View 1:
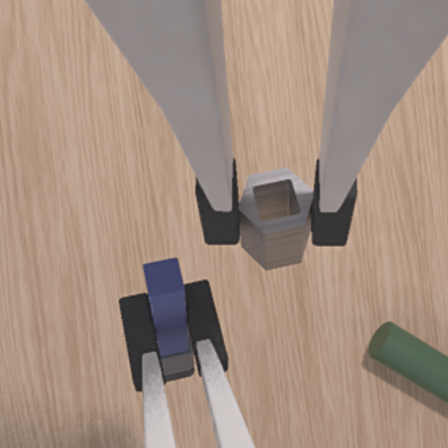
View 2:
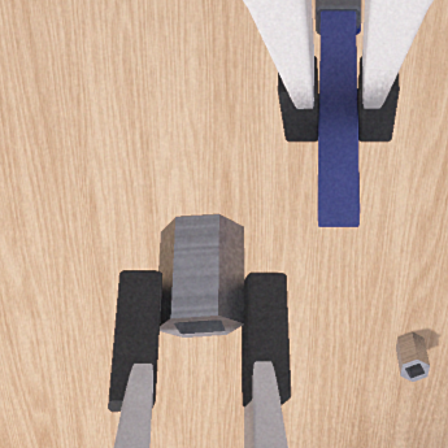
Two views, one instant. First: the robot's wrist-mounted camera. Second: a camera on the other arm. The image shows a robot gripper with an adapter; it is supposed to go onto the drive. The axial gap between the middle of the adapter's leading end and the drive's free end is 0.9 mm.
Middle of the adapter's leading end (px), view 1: (275, 239)
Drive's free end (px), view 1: (163, 277)
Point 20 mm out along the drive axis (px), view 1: (159, 246)
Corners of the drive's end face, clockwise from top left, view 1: (142, 264), (177, 256), (185, 289), (148, 297)
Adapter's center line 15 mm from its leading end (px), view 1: (276, 213)
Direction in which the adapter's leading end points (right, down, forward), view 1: [0.04, 0.48, 0.88]
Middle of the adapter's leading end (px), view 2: (202, 228)
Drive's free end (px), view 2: (338, 218)
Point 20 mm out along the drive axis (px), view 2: (338, 306)
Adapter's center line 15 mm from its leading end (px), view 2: (201, 293)
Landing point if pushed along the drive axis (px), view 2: (203, 224)
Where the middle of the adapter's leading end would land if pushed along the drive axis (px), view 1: (275, 240)
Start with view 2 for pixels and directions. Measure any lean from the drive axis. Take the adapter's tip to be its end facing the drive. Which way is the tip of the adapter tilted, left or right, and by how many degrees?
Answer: Left, 5 degrees
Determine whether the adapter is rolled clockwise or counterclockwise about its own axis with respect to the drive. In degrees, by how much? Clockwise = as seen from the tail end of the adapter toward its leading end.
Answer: 2° clockwise
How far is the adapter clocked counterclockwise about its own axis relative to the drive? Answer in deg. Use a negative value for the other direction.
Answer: -2
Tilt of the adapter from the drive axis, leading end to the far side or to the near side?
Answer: Near side
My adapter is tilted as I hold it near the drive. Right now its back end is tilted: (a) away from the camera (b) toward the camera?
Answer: a
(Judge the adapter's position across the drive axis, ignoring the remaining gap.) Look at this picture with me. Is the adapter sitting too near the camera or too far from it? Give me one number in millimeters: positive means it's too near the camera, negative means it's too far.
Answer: -6.6 mm
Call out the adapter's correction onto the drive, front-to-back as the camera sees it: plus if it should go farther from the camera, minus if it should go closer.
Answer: -6.6 mm
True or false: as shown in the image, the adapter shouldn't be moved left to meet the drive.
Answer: True
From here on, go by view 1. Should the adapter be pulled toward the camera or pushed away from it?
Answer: pulled
